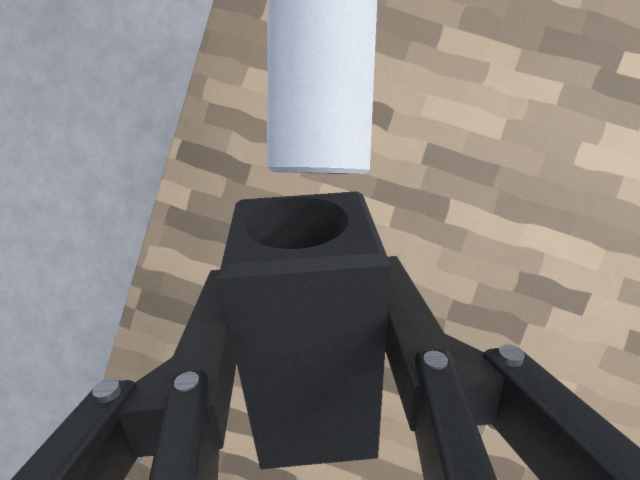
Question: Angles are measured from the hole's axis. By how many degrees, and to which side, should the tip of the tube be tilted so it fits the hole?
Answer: 4.9° to the right
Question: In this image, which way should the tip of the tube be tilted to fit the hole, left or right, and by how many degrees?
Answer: Right, 4.9 degrees
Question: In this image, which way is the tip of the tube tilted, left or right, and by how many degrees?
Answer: Left, 4.9 degrees
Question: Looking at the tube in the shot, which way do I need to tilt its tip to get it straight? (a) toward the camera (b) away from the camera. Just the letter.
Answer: b
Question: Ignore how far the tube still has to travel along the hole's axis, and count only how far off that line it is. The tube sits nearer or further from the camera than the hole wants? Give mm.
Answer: Nearer, 0.9 mm.
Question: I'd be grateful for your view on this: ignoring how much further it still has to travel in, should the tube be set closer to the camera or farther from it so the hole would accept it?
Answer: farther
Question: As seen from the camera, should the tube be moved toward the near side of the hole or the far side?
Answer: far
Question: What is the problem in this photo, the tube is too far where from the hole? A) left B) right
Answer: B
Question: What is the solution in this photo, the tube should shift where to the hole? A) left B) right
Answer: A
